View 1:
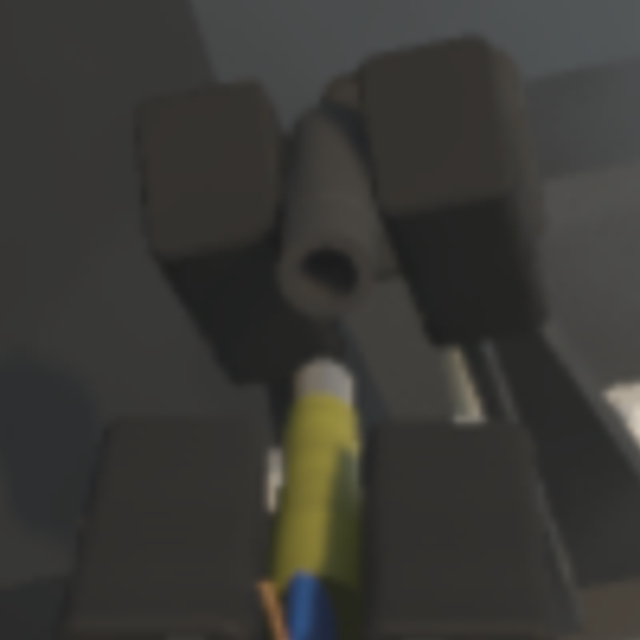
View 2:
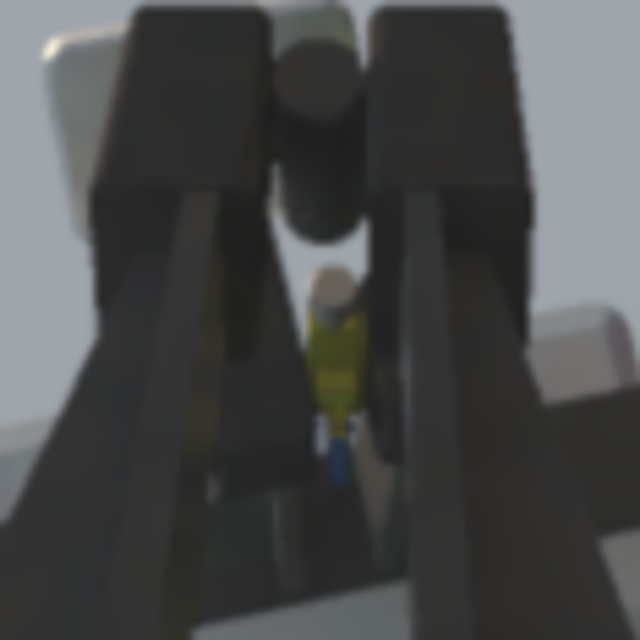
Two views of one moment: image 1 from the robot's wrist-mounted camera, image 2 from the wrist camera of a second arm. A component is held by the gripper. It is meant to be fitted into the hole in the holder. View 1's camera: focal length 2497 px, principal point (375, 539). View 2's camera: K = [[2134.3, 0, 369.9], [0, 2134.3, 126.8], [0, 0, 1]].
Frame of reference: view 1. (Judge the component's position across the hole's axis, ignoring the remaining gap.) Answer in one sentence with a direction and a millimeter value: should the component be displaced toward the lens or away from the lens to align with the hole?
It should be displaced 3 mm toward the lens.
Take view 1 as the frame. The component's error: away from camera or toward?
Away from the camera.
